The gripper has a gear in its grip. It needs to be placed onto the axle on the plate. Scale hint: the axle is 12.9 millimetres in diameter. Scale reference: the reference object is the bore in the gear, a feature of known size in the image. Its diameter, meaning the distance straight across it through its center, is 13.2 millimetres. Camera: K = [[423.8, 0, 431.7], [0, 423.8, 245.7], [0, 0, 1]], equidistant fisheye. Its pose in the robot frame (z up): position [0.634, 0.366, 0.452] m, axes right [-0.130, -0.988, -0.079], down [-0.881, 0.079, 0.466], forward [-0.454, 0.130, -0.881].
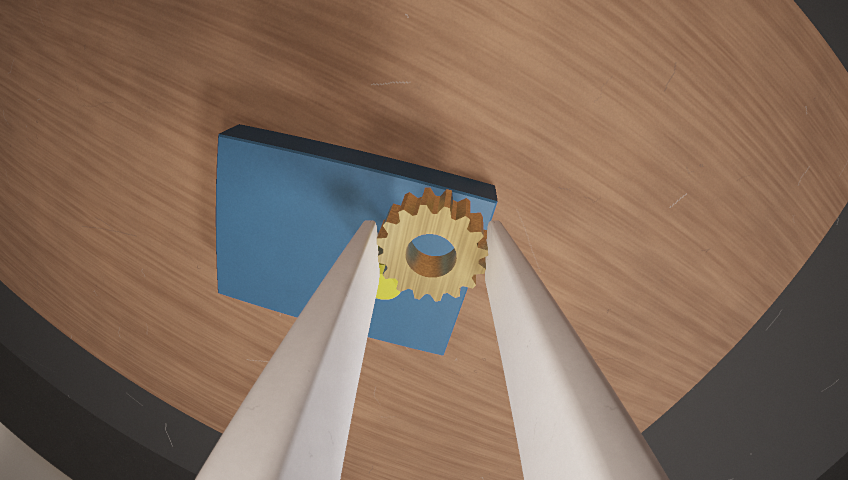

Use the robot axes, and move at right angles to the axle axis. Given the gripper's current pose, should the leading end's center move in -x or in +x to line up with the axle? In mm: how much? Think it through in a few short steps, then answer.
Move right ≈ -11.2 mm, along [-0.37, -0.93, 0.00]
Move away from the camera ≈ 22.5 mm, along [-0.93, 0.37, 0.00]
x: -11.2 × -0.37 + 22.5 × -0.93 = -16.8 mm
So: -x, 16.8 mm
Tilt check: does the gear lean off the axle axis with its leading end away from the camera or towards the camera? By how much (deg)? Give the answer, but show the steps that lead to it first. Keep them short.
If it were straight, the gear would be seen about 27° from end-on
It's seen about 30° from end-on
Its back end leans 30 - 27 = 3° away from the camera, so its leading end points towards the camera
So: Towards, 3 deg
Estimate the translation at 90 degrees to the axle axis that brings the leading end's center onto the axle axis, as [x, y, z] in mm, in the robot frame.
[-16.7, 18.8, 0.0]
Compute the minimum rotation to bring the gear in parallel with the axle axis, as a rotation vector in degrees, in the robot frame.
[1, 3, 0]
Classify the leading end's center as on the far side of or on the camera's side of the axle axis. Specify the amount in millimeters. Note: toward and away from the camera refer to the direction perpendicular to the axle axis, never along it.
Camera's side, 22.5 mm
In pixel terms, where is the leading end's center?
(434,236)
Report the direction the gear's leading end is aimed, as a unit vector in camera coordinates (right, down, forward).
[0.09, -0.52, 0.85]
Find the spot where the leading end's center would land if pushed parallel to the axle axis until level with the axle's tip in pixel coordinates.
(435,232)
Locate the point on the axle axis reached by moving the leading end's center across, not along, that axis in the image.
(379,290)
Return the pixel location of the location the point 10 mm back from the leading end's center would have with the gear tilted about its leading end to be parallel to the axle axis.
(431,253)
